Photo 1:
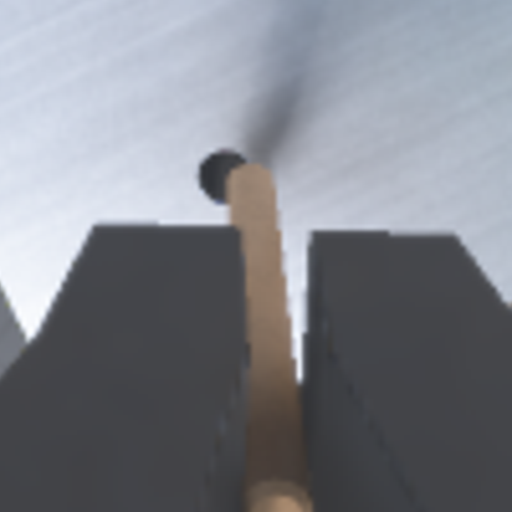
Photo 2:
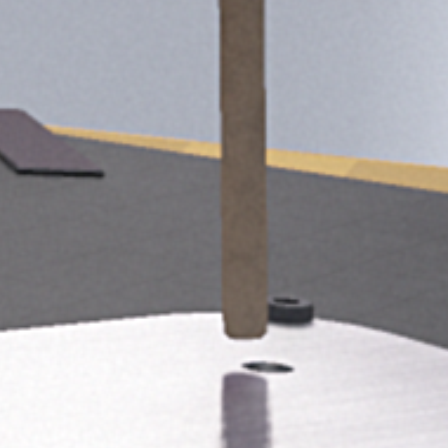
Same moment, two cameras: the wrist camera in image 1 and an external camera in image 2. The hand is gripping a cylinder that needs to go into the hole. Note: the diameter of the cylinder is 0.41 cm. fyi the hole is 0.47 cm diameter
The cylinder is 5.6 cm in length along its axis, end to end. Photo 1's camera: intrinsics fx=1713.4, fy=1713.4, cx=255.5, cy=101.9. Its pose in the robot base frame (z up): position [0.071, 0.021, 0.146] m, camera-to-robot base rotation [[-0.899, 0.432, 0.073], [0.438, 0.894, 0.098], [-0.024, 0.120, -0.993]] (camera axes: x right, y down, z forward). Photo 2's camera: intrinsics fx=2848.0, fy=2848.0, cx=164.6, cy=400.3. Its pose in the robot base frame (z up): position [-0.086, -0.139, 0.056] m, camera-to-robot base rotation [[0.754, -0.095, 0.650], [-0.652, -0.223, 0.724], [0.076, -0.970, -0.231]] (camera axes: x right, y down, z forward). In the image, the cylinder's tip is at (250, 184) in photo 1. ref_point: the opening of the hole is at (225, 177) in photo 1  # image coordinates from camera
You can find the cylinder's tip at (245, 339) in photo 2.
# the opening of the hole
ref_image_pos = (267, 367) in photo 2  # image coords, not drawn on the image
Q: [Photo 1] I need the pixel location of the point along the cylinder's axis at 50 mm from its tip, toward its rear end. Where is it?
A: (272, 464)

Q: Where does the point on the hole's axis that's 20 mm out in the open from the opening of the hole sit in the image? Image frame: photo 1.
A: (213, 221)

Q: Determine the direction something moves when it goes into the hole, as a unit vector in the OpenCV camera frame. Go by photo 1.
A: [0.02, -0.12, 0.99]

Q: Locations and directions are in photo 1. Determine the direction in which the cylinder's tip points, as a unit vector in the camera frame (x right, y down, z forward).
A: [-0.03, -0.27, 0.96]

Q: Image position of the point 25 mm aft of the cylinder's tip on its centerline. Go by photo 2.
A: (242, 56)

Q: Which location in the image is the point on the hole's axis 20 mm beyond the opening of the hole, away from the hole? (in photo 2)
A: (287, 145)

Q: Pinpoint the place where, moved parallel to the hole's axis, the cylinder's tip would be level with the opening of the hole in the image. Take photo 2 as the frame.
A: (243, 366)

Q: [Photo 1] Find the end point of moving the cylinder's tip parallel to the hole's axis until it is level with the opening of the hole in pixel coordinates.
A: (251, 179)

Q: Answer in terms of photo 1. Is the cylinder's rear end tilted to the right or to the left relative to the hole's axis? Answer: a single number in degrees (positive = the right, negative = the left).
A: 3

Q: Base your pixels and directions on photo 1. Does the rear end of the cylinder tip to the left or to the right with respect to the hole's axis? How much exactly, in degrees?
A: Right, 3 degrees

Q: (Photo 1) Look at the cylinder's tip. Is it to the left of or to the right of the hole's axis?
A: Right

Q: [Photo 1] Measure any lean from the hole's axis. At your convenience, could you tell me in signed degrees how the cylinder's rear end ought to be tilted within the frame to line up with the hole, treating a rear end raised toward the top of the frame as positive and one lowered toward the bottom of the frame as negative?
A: +9°
